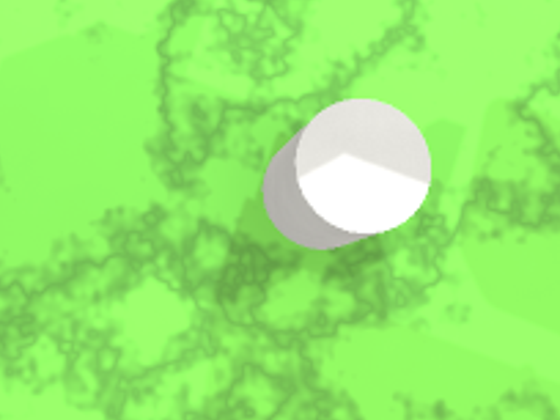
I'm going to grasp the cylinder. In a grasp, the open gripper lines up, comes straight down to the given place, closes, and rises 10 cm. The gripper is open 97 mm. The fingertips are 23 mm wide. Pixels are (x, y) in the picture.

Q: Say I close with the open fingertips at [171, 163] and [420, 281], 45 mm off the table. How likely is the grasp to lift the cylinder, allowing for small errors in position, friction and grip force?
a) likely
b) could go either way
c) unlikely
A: b
